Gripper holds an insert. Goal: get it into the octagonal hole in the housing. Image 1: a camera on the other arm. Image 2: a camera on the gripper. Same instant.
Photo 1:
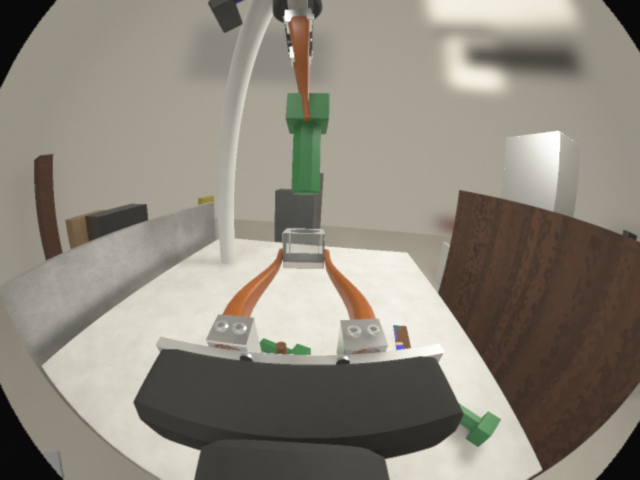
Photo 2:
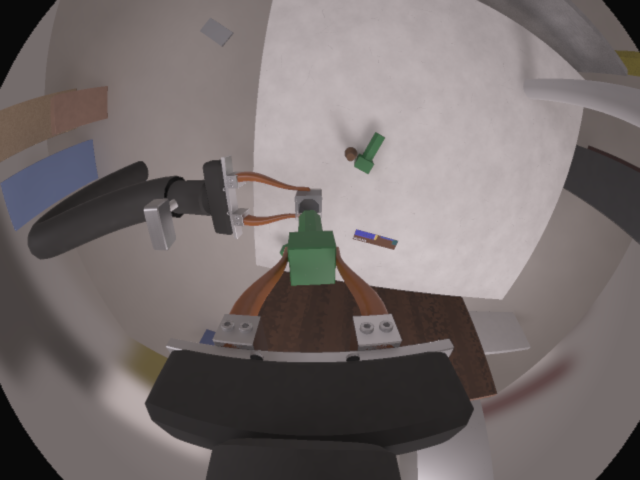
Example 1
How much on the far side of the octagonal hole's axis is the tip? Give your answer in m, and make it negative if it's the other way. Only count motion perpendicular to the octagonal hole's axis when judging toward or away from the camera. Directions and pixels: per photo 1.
+0.002
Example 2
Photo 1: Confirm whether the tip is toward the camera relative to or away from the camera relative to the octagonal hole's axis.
away
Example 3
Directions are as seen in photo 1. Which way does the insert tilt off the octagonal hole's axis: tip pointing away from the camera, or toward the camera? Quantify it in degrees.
toward, 3°
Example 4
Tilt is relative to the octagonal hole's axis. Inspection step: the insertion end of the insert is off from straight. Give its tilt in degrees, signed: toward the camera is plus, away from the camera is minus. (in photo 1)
3°
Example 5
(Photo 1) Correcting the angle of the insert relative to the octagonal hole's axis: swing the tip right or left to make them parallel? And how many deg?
left, 1°
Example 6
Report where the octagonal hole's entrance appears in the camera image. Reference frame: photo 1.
(304, 230)
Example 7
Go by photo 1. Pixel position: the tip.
(305, 193)
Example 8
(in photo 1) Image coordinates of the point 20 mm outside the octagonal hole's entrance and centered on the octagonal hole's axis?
(305, 205)
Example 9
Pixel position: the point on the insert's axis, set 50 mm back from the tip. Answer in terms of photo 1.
(307, 133)
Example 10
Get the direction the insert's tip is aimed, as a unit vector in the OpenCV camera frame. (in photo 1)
[-0.01, 1.00, 0.08]
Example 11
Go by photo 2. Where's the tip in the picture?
(309, 219)
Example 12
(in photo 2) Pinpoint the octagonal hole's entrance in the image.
(308, 208)
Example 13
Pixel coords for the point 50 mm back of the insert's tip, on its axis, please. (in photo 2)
(311, 245)
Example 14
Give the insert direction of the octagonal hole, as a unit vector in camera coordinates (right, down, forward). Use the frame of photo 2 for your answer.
[-0.04, -0.50, 0.87]
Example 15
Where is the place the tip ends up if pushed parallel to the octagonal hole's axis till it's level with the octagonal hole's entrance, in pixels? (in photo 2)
(310, 208)
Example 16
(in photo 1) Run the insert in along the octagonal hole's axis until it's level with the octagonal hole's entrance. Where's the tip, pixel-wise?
(304, 230)
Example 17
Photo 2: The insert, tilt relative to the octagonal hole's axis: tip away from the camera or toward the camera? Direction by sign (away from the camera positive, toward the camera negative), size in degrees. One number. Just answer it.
+1
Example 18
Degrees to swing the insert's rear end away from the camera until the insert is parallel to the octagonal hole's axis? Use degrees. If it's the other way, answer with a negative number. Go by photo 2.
+1
